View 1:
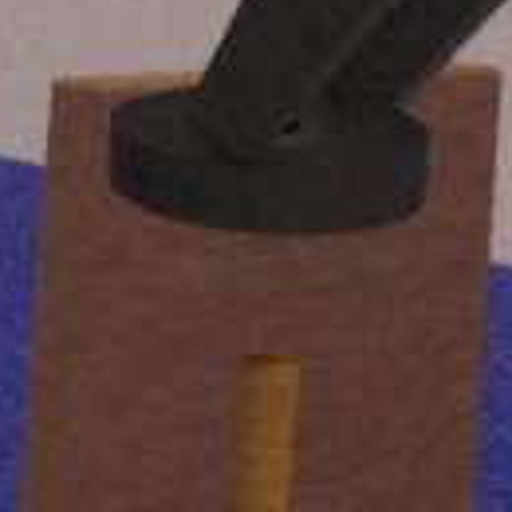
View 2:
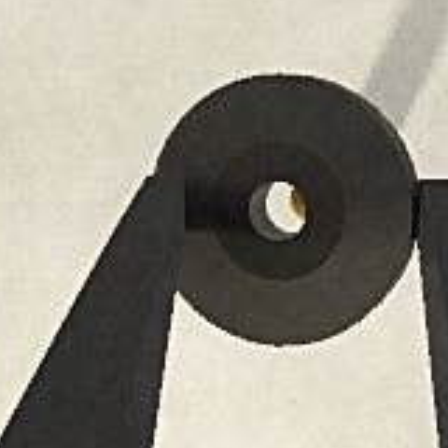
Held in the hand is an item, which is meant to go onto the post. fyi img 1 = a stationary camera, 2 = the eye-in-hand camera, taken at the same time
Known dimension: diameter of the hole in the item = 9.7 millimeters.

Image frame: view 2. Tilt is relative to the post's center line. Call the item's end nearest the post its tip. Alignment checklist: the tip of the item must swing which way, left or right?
left
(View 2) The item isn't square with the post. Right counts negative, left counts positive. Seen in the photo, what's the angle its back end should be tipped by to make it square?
-8°
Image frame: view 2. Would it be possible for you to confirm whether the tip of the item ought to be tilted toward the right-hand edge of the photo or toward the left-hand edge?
It ought to be tilted toward the left-hand edge.
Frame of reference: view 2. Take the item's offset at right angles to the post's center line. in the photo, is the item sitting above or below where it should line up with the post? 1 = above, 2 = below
1
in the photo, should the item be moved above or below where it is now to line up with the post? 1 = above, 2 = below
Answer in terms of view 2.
2
